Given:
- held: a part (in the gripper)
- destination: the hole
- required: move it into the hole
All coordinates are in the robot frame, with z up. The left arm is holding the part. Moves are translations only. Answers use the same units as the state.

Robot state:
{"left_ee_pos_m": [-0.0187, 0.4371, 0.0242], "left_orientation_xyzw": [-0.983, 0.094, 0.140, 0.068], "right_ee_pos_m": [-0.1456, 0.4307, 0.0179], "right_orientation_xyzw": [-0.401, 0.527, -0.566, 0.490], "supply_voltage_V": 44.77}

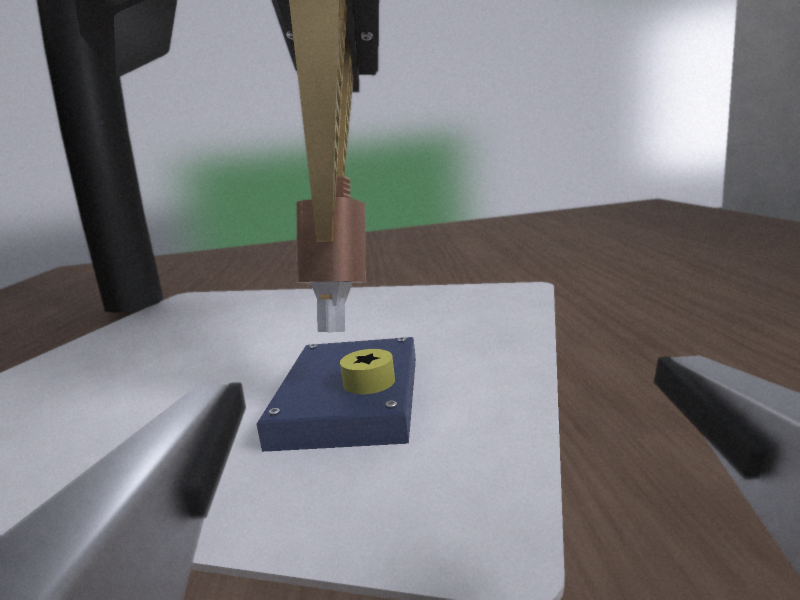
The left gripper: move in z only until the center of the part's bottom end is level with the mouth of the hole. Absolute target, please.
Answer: [-0.0187, 0.4371, 0.0112]
